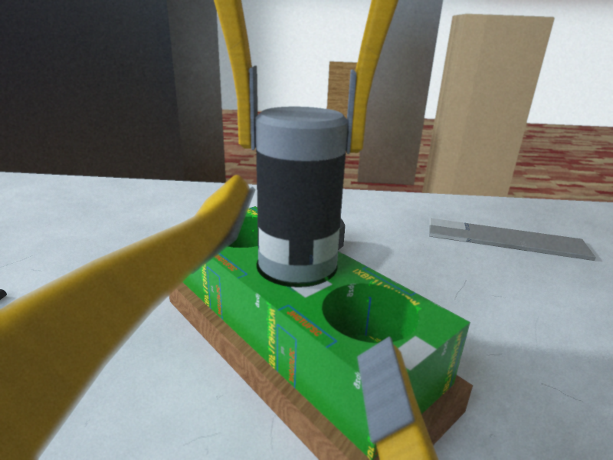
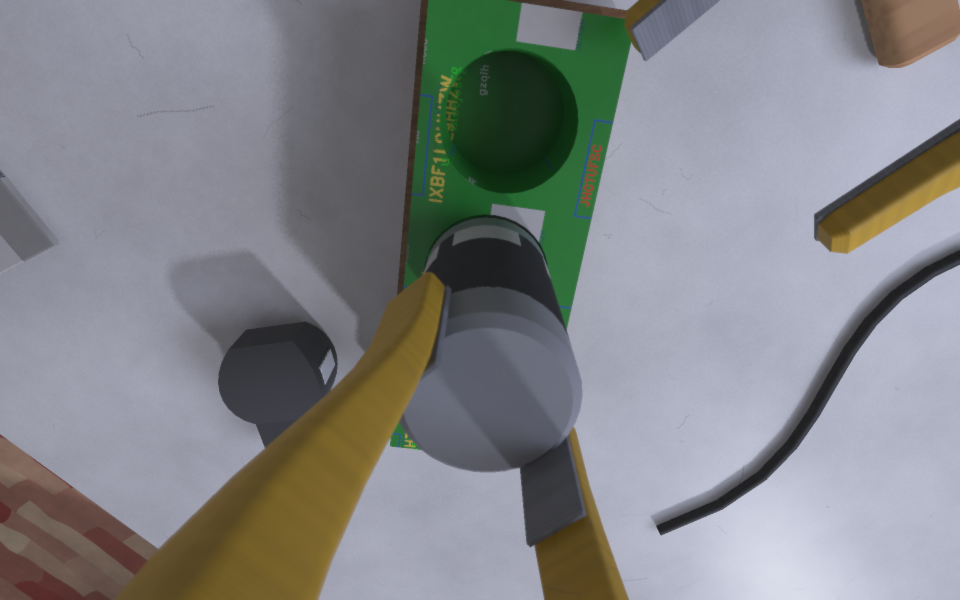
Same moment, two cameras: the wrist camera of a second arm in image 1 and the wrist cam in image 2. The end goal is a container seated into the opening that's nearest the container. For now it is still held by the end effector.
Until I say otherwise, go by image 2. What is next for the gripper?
It's lined up and straight, so guide it straight in.
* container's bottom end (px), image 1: [297, 264]
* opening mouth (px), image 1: [297, 264]
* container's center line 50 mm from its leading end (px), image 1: [300, 153]
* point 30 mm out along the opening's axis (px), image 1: [298, 201]
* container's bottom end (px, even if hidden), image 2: [486, 274]
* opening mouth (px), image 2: [485, 275]
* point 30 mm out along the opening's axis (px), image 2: [486, 320]
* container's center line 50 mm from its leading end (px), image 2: [487, 361]
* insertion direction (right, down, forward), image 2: [0.01, -0.40, 0.92]
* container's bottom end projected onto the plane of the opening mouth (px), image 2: [486, 273]
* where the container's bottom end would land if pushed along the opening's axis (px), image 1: [297, 264]
